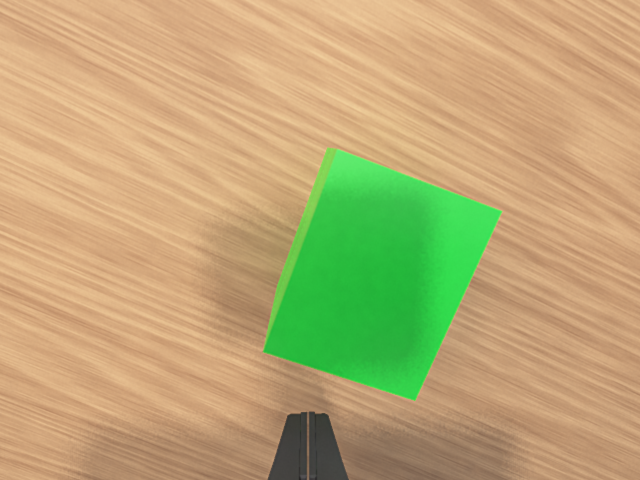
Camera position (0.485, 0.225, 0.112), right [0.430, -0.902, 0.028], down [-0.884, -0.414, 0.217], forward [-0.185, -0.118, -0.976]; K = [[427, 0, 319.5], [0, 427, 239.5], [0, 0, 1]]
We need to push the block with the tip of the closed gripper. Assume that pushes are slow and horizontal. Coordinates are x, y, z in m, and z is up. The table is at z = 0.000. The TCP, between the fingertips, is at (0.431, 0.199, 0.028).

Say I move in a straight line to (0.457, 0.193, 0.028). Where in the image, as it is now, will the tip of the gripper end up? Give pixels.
(388, 336)

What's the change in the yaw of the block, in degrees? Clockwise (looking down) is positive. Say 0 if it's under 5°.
-20

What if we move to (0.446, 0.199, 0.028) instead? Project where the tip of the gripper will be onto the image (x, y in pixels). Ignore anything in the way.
(337, 367)

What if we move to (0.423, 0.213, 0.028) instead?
(235, 429)
